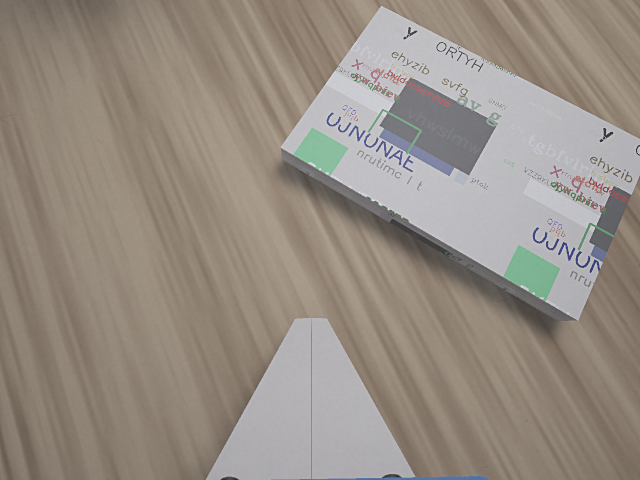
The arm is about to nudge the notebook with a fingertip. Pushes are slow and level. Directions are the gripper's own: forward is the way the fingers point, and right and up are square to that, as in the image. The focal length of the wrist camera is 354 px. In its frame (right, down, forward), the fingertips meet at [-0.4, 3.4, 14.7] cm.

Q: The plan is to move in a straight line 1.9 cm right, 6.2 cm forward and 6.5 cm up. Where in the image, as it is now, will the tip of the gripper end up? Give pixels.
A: [351, 128]

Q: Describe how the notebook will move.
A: It slides, and turns clockwise by about 20° (seen from above).

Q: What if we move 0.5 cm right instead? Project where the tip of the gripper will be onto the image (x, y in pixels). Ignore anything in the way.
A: [322, 321]
